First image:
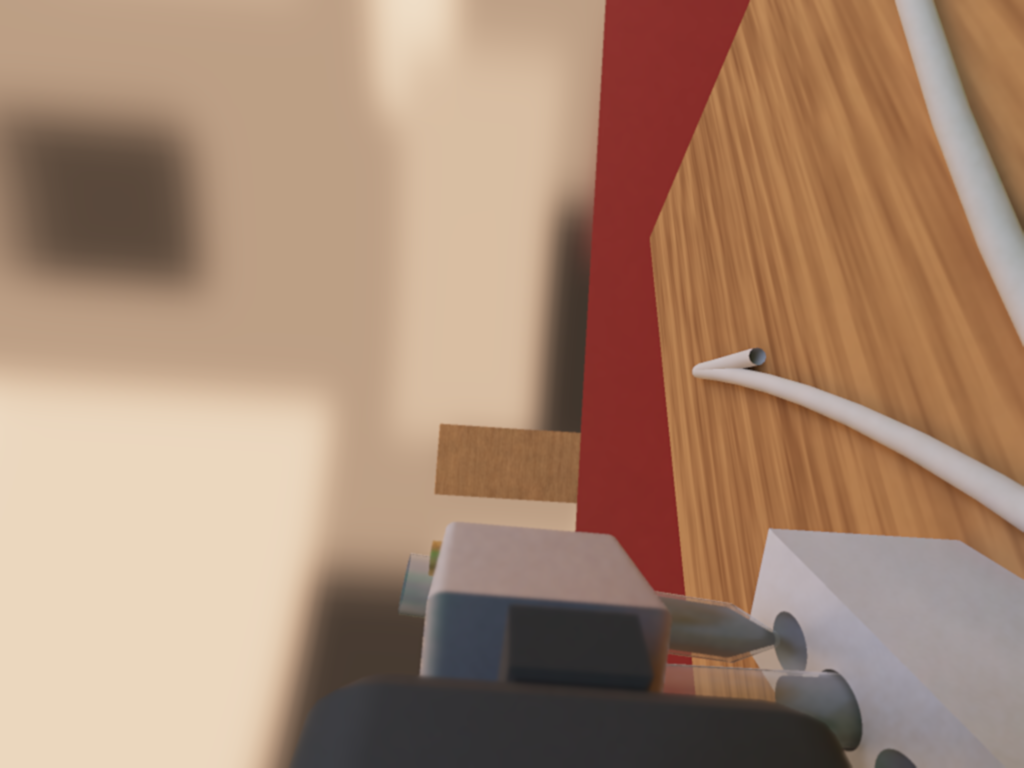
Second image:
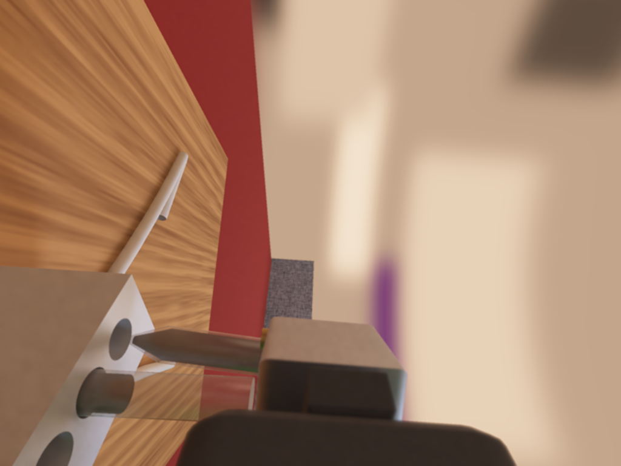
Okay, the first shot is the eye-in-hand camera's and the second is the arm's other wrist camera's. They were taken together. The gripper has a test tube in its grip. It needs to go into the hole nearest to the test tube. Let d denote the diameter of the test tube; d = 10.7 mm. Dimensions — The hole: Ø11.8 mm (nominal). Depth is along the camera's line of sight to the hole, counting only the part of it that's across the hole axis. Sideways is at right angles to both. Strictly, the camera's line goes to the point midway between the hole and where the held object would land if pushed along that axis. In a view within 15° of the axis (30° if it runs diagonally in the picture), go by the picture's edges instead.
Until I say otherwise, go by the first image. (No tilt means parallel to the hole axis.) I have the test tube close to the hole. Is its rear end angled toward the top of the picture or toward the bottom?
Top
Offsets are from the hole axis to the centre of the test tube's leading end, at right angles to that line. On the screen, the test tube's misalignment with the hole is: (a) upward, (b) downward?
(a) upward
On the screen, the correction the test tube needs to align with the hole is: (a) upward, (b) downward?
(b) downward
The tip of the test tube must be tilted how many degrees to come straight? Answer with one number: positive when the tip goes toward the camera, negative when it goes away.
+5.1°
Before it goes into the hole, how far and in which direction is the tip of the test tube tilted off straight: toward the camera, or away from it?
5.1° away from the camera
